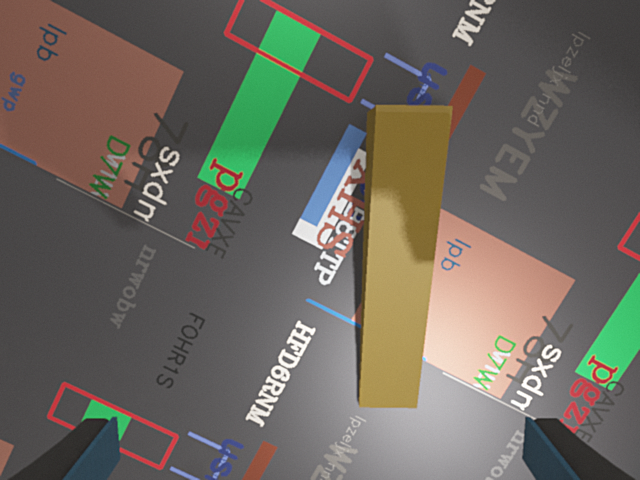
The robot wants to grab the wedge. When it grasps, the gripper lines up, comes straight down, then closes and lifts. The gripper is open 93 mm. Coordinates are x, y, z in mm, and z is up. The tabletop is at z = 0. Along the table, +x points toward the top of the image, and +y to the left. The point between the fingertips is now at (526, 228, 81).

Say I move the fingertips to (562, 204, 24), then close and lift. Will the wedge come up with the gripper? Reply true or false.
false

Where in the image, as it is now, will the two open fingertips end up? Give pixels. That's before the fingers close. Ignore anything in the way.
(253, 239) and (535, 238)

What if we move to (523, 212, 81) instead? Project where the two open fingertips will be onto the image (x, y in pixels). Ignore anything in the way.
(190, 449) and (592, 449)

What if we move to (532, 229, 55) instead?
(152, 363) and (483, 363)

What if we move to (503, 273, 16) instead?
(72, 392) and (324, 392)
